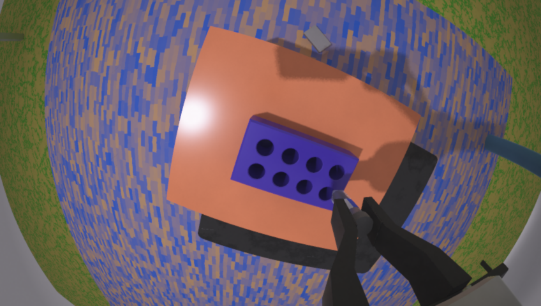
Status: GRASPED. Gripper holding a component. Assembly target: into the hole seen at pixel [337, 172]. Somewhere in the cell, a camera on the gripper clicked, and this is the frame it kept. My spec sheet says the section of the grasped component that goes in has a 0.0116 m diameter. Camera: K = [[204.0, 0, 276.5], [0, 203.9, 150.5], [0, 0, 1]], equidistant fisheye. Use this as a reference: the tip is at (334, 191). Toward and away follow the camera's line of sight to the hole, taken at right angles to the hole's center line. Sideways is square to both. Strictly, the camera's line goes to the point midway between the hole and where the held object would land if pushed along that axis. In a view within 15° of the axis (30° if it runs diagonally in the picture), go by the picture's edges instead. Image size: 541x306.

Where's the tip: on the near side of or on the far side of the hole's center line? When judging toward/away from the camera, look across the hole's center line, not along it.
Far side
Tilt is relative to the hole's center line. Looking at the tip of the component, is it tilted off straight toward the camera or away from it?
Away
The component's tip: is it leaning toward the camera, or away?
away
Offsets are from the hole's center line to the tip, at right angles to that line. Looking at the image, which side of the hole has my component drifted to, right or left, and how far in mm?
Left, 9 mm
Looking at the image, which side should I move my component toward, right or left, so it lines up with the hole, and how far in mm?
Right, 9 mm
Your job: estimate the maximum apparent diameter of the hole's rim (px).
16
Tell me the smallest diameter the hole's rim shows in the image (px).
14
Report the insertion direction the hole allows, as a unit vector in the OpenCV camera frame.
[-0.01, -0.28, 0.96]
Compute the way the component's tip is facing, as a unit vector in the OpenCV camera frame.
[-0.05, -0.20, 0.98]
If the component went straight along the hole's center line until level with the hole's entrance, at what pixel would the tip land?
(333, 191)
